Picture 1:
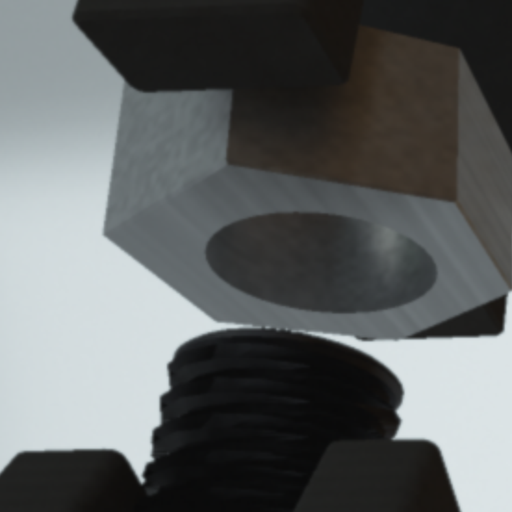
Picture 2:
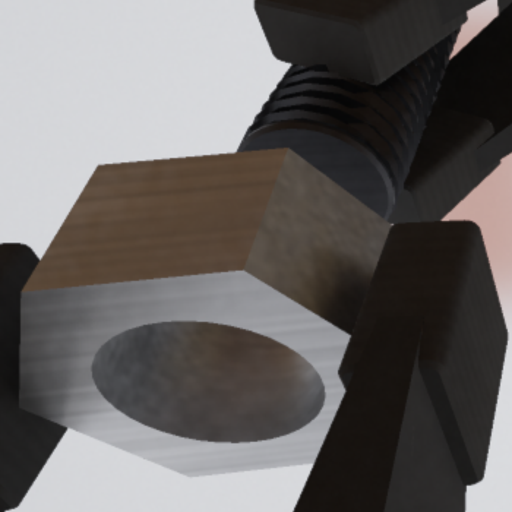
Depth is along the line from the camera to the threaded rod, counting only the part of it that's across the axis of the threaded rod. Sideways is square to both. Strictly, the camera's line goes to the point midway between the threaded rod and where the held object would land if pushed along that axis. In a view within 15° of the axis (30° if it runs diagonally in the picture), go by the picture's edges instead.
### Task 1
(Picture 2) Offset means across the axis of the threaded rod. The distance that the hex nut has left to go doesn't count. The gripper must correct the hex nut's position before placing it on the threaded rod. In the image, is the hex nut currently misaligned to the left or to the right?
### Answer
To the left
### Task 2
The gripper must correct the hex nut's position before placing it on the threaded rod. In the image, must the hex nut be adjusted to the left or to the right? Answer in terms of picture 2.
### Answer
To the right
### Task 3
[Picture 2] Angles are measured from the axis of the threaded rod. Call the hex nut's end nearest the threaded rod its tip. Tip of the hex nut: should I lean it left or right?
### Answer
Right.
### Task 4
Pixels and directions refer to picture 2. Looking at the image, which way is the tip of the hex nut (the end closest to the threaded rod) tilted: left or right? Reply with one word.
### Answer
left
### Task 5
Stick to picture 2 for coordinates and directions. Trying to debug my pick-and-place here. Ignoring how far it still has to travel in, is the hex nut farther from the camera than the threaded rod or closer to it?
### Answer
Farther
